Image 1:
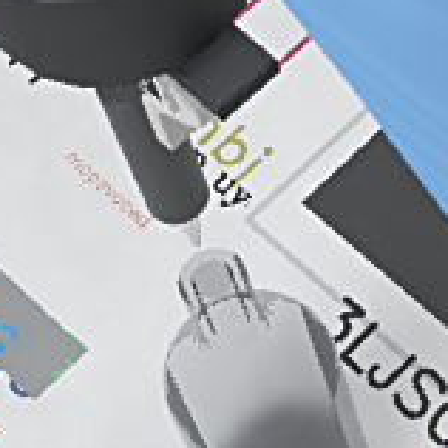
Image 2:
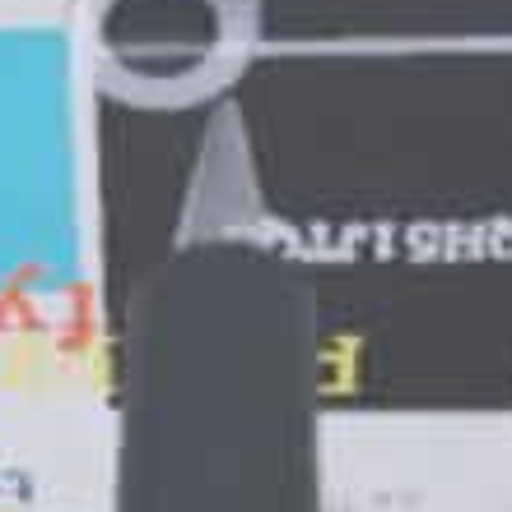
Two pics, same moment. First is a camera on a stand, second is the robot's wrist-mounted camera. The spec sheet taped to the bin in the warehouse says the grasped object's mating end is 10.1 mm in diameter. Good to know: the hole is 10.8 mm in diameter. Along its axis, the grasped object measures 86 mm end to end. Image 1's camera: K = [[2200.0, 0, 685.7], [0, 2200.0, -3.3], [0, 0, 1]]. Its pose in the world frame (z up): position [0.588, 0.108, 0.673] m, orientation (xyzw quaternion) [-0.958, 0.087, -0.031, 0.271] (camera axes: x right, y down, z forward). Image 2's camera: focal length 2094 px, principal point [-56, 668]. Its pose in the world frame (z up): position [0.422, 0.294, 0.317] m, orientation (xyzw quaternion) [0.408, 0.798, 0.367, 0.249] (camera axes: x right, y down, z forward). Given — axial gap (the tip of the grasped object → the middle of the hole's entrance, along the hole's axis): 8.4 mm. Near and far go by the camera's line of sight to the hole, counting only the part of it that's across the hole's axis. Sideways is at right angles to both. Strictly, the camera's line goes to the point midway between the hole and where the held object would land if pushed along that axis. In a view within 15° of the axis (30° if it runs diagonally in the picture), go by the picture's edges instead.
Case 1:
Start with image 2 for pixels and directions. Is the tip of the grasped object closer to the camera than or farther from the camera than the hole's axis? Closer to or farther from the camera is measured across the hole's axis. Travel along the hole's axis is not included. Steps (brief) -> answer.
Image 2: leading end at [225, 107], hole at [160, 30]
Image 1: leading end at [197, 244], hole at [212, 279]
Let g be the gap along the axis, d the offset away from image 2's camera, and s the offset to the right in image 2
s ≈ 6.2 mm
In image 2 it looks 6.5 mm out along the axis: 0.58 g + 0.82 d - 0.02 s = 6.5
In image 1 it looks -0.1 mm across the axis (right is positive): 0.94 d - 0.35 s = -0.1
Solving: g = 8.3 mm, d = 2.2 mm
So: farther
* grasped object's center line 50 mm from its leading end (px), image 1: [159, 153]
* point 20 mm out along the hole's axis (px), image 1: [198, 245]
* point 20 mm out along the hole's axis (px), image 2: [152, 168]
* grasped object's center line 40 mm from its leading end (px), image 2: [218, 422]
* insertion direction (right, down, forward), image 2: [0.10, -0.79, 0.61]
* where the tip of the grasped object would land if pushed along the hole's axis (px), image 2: [227, 51]
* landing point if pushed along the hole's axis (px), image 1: [203, 258]
